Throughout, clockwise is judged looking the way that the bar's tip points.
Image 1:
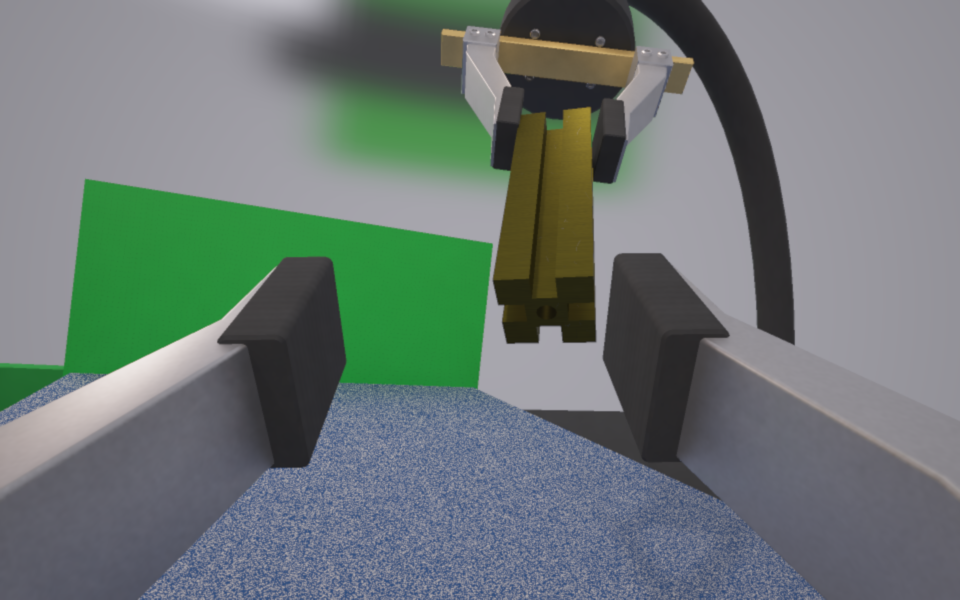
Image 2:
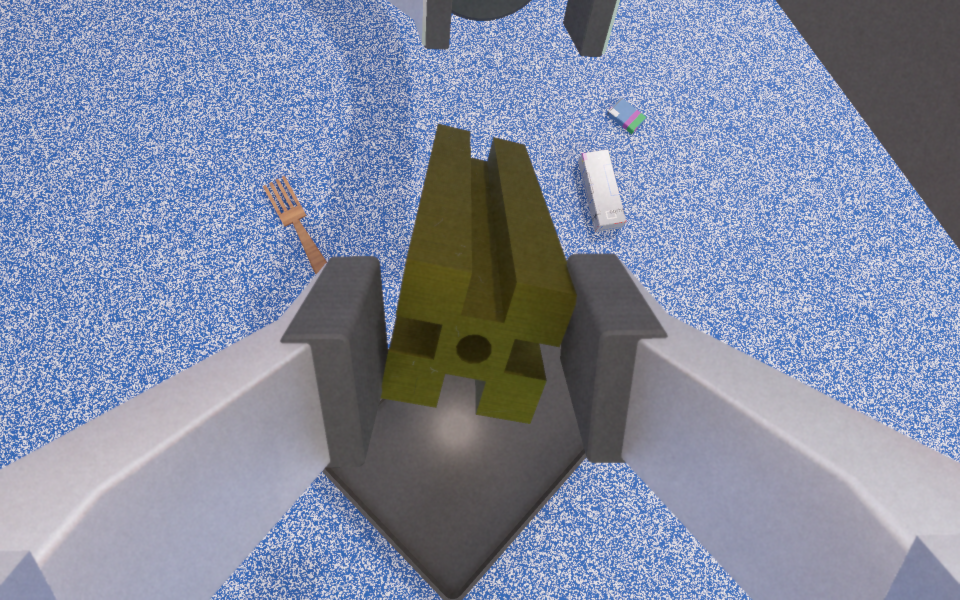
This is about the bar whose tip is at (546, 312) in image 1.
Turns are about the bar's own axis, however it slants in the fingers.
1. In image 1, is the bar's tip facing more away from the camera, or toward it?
Toward
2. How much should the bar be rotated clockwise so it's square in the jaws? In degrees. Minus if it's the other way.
-14.0
